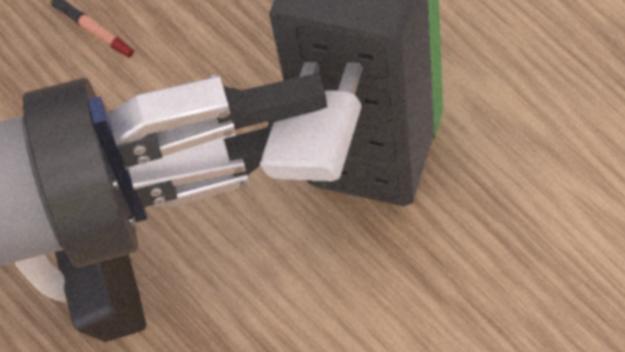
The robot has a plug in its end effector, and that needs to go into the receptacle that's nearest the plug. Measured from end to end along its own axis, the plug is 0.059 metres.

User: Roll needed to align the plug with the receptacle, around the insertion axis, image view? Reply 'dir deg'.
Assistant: cw 18

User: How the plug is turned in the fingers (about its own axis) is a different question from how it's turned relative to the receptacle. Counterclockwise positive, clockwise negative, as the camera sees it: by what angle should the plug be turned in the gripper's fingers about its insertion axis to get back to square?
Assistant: -18°

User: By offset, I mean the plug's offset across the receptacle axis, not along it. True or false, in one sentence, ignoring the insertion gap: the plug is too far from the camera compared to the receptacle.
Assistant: True, it is too far from the camera.

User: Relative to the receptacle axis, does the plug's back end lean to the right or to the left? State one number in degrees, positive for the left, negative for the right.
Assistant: -1

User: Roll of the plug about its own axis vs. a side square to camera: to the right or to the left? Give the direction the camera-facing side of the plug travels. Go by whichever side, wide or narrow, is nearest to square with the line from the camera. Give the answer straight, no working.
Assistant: Left

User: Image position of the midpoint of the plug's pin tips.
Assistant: [333, 64]

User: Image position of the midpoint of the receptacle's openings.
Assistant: [342, 52]

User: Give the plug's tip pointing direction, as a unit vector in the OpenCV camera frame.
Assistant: [0.22, -0.89, 0.41]

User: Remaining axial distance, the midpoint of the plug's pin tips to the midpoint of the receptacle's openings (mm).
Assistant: 2 mm

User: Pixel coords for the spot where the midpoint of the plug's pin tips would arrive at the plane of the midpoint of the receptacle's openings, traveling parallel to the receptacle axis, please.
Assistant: [334, 61]
